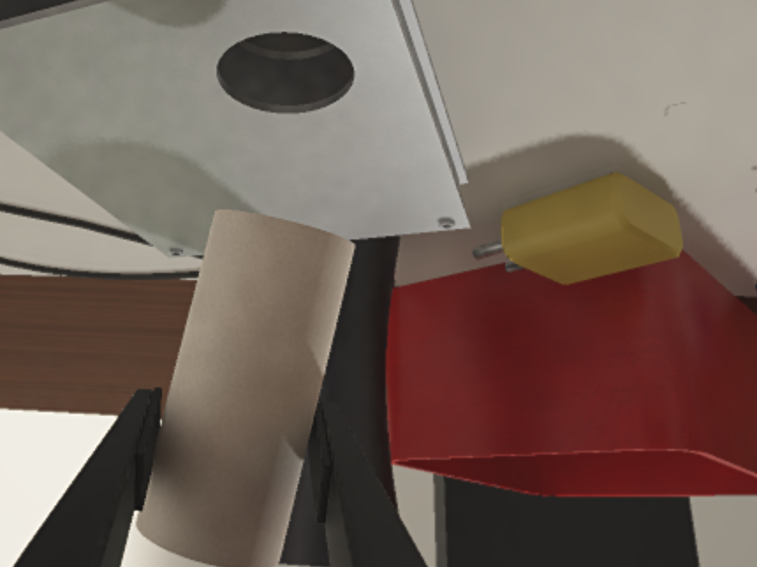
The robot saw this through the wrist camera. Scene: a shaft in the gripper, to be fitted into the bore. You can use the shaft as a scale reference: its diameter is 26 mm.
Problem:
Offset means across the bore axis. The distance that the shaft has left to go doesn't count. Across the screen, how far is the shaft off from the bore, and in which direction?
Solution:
1 mm to the right
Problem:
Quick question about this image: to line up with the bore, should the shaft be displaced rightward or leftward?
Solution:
It should be displaced leftward.
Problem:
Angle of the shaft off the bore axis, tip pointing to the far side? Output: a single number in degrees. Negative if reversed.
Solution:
-16
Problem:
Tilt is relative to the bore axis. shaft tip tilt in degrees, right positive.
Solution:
11
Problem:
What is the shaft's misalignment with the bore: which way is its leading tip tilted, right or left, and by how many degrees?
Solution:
Right, 11 degrees
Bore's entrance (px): (284, 76)
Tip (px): (284, 229)
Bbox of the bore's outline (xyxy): [216, 32, 353, 113]
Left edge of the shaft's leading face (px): (215, 212)
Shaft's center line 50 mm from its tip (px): (216, 503)
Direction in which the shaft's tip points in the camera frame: [0.24, -0.97, 0.08]
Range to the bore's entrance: 15.2 cm
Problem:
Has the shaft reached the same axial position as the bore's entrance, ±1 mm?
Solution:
No
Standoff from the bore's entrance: 32 mm
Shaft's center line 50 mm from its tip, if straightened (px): (271, 521)
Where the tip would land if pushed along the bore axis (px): (291, 78)
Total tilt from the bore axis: 20°
